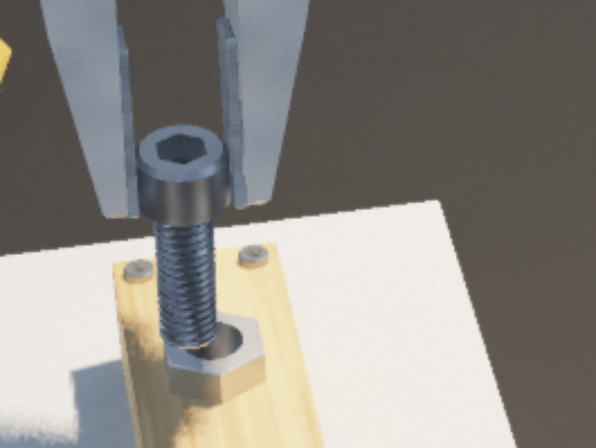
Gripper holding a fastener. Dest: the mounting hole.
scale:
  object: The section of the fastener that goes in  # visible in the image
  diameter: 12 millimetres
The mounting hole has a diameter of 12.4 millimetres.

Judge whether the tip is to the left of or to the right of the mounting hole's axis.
left

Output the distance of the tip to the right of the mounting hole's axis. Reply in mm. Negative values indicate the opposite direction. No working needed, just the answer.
-4.8

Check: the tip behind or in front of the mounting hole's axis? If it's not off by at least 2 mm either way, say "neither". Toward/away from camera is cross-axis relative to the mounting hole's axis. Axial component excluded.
in front

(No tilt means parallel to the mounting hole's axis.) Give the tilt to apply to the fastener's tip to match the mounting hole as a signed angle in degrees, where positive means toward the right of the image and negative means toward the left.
+2°

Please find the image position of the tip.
[188, 332]

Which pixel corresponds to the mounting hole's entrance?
[213, 340]

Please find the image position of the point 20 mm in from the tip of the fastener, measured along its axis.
[185, 252]

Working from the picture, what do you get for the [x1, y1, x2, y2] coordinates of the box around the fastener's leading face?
[159, 315, 217, 350]

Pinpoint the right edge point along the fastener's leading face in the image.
[217, 330]

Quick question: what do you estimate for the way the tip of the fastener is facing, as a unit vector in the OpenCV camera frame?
[0.01, 0.82, 0.57]

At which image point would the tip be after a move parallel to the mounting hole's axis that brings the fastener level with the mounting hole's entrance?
[191, 363]

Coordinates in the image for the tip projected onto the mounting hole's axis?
[210, 310]
